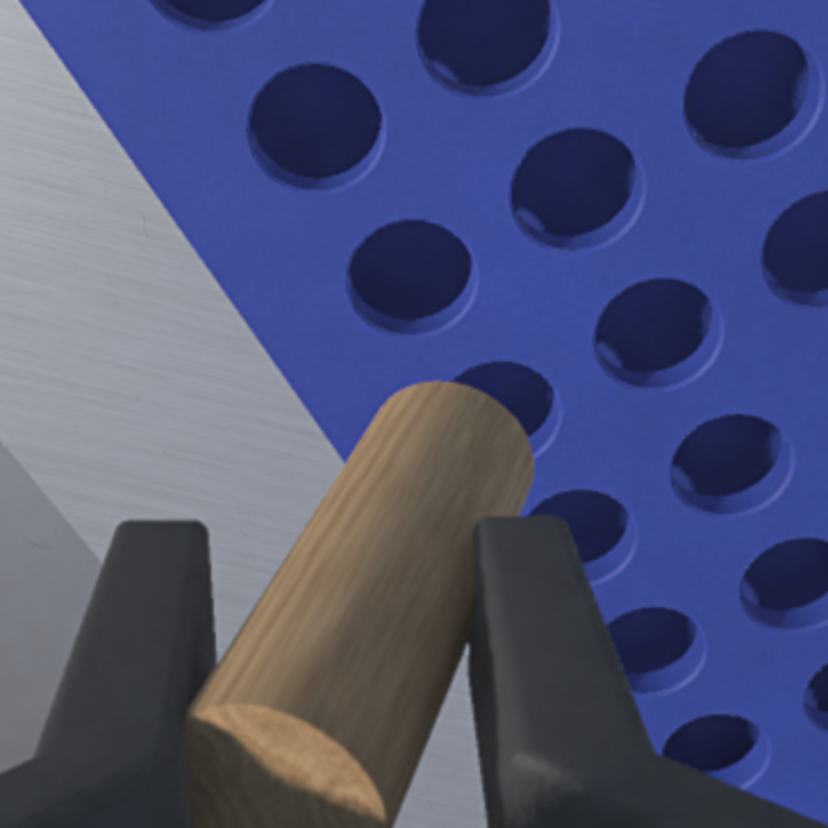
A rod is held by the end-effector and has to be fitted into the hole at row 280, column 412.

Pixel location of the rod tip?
(451, 456)
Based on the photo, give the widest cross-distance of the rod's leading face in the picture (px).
171
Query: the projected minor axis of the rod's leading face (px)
137
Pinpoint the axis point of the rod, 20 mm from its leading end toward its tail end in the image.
(380, 592)
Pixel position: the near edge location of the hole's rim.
(404, 222)
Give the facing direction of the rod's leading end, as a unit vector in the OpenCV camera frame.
[0.34, -0.41, 0.85]
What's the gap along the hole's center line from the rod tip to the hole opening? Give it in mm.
61.8 mm
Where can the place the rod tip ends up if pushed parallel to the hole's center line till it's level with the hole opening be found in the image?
(413, 196)
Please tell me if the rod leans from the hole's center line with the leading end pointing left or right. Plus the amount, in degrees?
20° right
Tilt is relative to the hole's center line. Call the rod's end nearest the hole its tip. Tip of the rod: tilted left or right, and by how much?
Right by 20°
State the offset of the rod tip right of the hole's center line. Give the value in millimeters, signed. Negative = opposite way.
+1.6
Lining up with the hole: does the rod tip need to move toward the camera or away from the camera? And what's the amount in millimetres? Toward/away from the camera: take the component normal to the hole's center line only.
11.9 mm away
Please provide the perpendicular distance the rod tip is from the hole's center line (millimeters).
12.0
